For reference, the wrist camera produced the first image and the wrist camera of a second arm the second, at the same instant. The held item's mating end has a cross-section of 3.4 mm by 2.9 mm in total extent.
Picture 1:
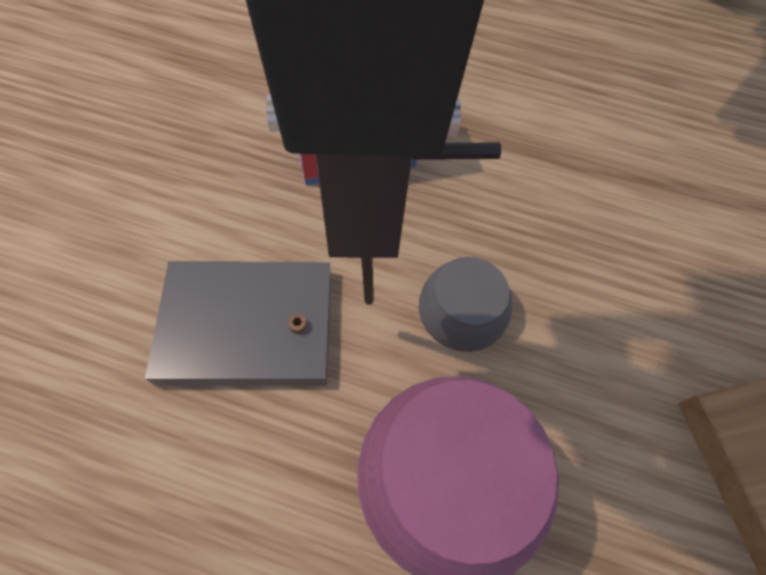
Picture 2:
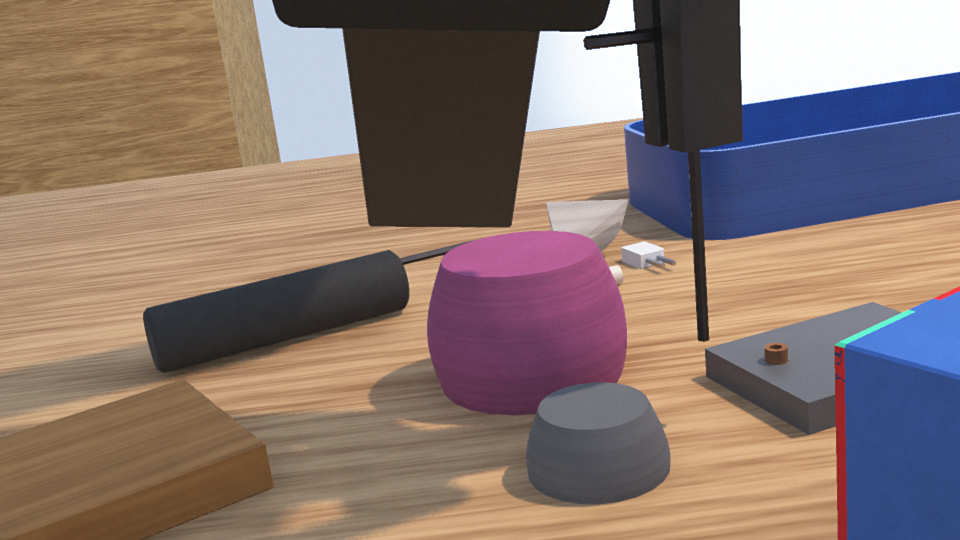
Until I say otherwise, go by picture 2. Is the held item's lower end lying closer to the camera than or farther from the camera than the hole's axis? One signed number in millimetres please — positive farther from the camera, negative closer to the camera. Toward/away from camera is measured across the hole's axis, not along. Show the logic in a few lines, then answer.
Picture 2: tip at (703, 340), hole at (775, 346)
Picture 1: tip at (369, 301), hole at (297, 321)
Let g be the gap along the axis, d the offset away from picture 2's camera, and s the offset to the right in picture 2
s ≈ -18.9 mm
In picture 2 it looks 2.1 mm out along the axis: 0.93 g + 0.38 d + 0.01 s = 2.1
In picture 1 it looks 25.4 mm across the axis (right is positive): -0.8 d - 0.6 s = 25.4
Solving: g = 9.6 mm, d = -17.6 mm
So: -17.6
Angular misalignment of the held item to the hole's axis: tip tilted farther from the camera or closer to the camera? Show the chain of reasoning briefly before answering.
Tip at (703, 340)
30 mm back along its center line: (697, 229)
If it were straight, that would be at (697, 230)
The difference has a component of 1.7 px farther from the camera
At about 1.07 px/mm, that's 1.7 / 1.07 = 1.6 mm
Its back end leans asin(1.6 / 30) = 3° that way, so its tip points closer to the camera
So: Closer
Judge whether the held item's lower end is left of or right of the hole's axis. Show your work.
Tip at (703, 340), hole at (775, 346)
Gap along the axis ≈ 9.6 mm
Pushed straight in, it lands at (705, 373)
Its miss has a component of 71.6 px left
Scale that way ≈ 3.79 px/mm
Offset = 71.6 / 3.79 = 18.9 mm
So: Left
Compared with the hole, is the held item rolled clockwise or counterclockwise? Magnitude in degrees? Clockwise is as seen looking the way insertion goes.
Can't tell exactly from this view: somewhere between 21 deg clockwise and 10 deg counterclockwise. A closer look or another angle would help.
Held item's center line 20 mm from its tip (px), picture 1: (367, 276)
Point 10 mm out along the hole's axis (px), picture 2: (774, 313)
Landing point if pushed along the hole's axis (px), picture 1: (368, 312)
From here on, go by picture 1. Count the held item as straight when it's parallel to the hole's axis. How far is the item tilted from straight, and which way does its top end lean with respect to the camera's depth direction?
2 degrees, top end toward the camera
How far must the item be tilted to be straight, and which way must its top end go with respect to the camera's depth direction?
2 degrees, top end away from the camera
